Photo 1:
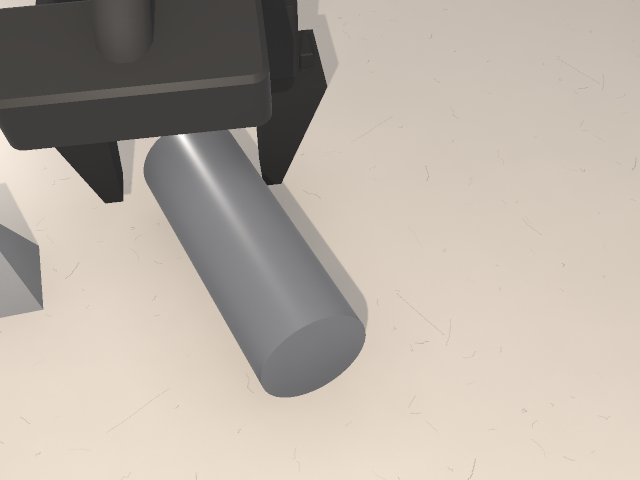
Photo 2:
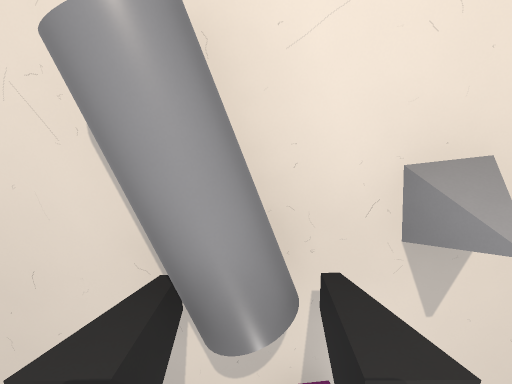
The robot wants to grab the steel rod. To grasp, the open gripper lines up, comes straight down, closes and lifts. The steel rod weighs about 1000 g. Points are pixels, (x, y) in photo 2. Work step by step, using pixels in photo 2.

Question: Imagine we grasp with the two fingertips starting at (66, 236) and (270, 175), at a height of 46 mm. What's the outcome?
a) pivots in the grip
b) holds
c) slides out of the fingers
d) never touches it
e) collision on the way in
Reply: Way in: clear.
Between the pads: nothing. They close 7 mm short of it.
Answer: d
